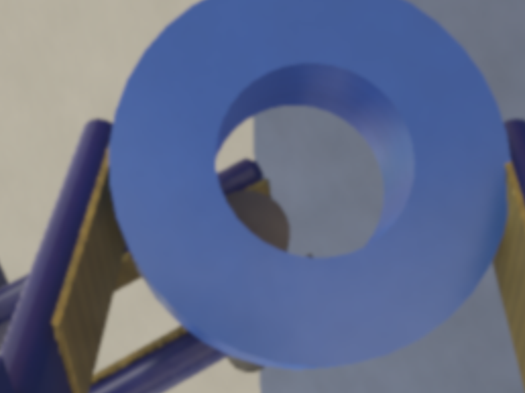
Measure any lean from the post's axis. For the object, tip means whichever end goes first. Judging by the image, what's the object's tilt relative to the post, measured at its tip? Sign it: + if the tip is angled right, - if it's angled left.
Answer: -5°
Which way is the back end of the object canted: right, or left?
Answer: It's canted right.
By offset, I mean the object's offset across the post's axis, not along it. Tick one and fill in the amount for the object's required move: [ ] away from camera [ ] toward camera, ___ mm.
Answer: Toward camera, 5.4 mm
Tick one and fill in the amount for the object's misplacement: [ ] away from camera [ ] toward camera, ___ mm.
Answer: Away from camera, 5.4 mm
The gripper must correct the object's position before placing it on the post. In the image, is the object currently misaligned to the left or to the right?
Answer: To the right
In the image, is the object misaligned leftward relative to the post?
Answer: No
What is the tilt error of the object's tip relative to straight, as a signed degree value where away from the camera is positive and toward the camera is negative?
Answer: +4°
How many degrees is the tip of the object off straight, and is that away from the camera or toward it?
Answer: 4°, away from the camera
